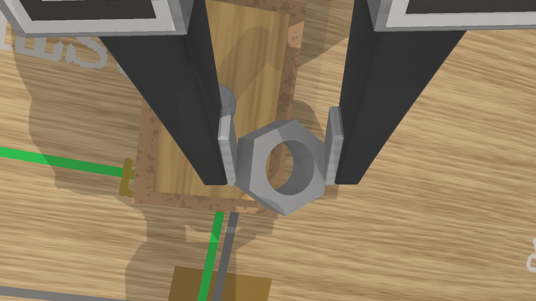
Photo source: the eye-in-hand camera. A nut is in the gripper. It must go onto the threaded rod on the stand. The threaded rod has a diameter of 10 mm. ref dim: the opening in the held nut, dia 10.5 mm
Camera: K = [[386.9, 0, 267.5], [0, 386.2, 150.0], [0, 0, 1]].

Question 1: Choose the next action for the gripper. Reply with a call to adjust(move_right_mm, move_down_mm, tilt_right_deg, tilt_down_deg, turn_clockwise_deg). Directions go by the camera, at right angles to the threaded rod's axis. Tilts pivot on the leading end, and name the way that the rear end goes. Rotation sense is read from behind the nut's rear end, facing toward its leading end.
adjust(-11.0, -12.4, -15, 4, 0)
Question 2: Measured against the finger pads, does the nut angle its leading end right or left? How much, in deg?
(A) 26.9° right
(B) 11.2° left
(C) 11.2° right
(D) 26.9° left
D
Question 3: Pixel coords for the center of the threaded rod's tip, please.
(215, 104)
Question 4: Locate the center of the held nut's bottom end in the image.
(271, 164)
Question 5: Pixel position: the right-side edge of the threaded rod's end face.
(236, 104)
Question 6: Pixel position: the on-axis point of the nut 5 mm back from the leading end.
(282, 166)
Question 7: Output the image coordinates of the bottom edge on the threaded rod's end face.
(215, 125)
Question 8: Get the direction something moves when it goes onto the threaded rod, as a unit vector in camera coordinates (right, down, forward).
[-0.17, -0.13, 0.98]
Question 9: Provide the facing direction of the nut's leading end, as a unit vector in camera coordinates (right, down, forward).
[-0.42, -0.04, 0.90]
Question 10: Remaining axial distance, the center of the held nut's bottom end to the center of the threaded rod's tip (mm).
Unclear when looking along the axis: probably 8 to 19 mm. A side view would help.
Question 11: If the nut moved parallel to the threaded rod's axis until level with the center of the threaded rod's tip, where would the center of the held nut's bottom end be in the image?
(263, 157)
